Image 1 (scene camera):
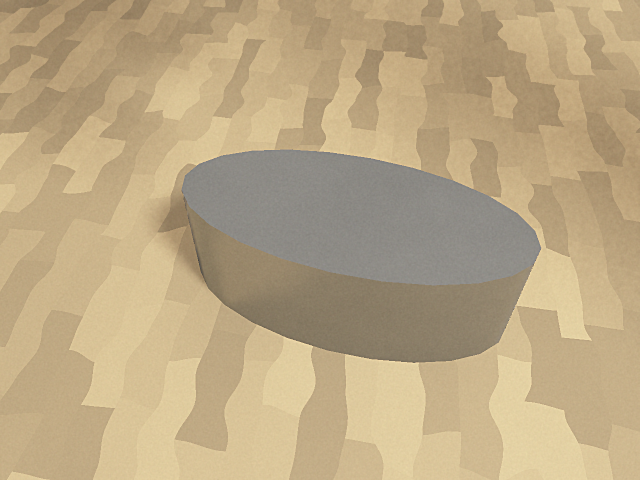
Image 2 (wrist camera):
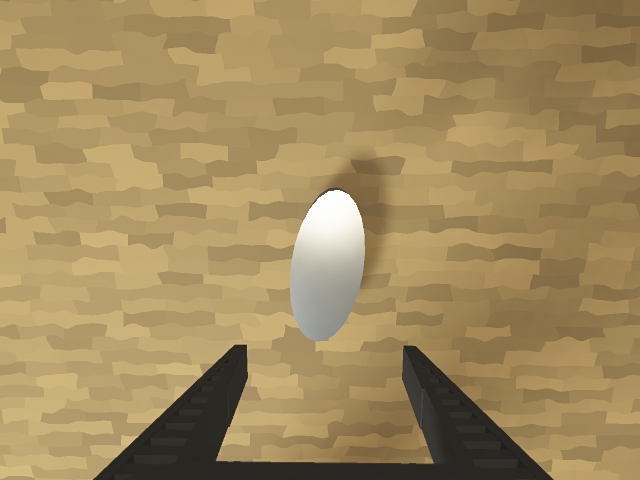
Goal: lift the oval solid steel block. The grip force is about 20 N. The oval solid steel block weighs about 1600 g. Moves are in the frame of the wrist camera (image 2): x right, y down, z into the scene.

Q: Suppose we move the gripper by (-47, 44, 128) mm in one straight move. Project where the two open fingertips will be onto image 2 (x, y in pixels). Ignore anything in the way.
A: (215, 367) and (301, 367)

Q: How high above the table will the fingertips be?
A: 56 mm

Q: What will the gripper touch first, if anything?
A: Nothing
